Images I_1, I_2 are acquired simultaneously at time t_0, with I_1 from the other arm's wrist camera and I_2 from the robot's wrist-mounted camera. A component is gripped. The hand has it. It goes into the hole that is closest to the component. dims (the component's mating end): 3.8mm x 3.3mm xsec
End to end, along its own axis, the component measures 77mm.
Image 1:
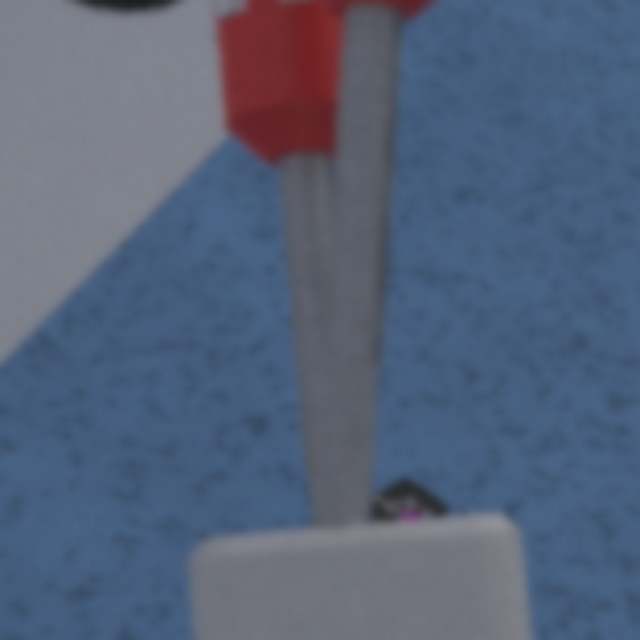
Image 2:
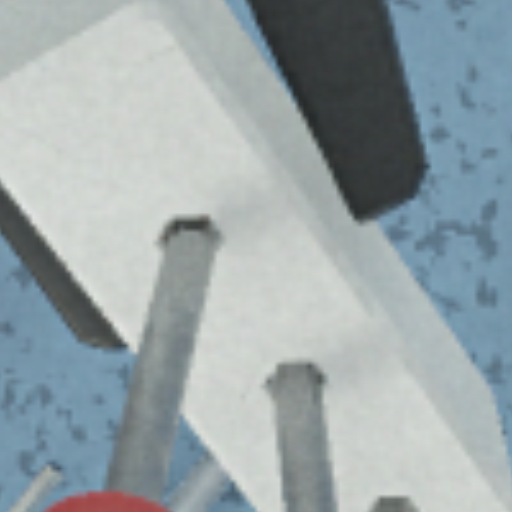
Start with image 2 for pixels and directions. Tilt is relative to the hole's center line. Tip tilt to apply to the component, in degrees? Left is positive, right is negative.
+9°
